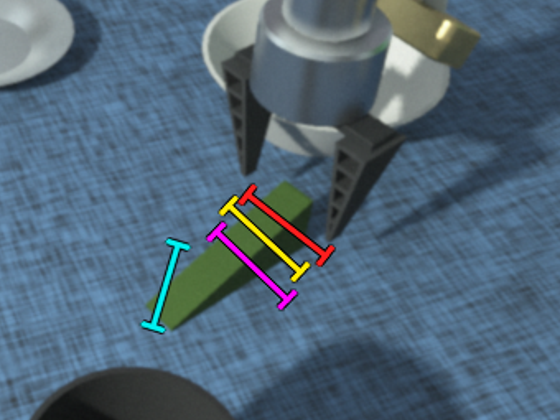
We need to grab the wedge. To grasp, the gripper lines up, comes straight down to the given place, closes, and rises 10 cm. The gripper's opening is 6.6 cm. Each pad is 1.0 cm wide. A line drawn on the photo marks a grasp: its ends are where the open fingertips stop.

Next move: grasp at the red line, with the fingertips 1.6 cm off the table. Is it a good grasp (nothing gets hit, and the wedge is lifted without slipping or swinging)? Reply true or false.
true
